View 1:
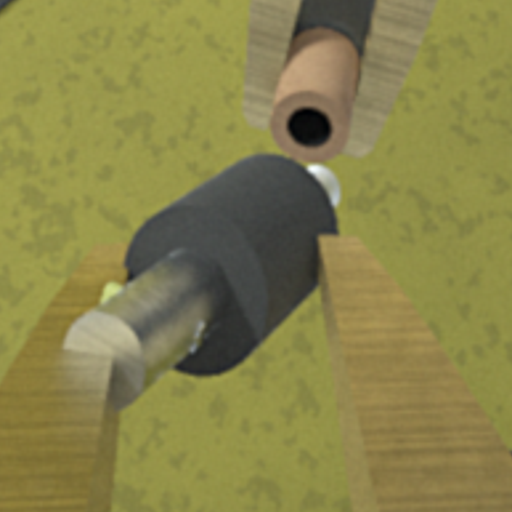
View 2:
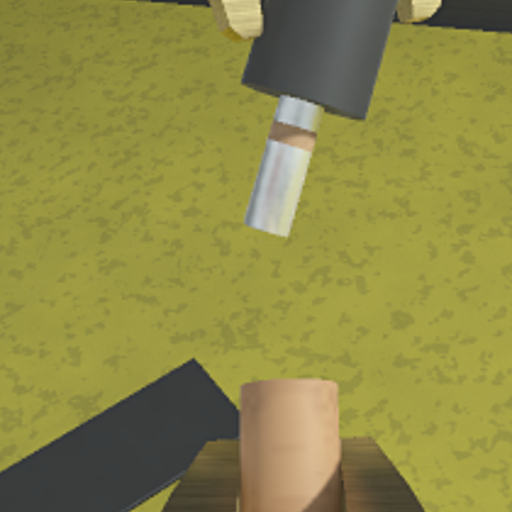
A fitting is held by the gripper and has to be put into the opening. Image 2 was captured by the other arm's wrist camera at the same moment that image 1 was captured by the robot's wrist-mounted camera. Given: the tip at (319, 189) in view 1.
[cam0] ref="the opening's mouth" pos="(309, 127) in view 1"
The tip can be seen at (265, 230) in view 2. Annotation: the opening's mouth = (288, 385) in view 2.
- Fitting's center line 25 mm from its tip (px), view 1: (242, 250)
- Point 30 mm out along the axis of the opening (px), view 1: (279, 276)
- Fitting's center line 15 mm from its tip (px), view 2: (300, 109)
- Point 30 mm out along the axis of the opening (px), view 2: (283, 133)
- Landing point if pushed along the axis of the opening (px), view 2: (266, 382)
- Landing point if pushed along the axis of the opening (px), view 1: (332, 111)
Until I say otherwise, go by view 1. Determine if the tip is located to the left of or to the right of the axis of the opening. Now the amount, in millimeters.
3 mm right
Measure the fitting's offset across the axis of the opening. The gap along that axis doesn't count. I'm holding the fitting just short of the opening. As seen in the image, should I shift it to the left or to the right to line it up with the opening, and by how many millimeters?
To the left, 3 mm
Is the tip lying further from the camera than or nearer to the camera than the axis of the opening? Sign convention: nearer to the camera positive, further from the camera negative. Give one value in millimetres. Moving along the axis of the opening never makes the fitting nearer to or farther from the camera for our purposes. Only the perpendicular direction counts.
3
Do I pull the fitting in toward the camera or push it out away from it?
Push it out away from the camera, 3 mm.
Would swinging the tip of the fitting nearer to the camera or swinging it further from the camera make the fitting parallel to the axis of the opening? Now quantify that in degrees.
17° nearer
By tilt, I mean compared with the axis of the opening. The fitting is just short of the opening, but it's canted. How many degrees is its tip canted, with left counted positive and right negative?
-17°
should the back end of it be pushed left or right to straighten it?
right
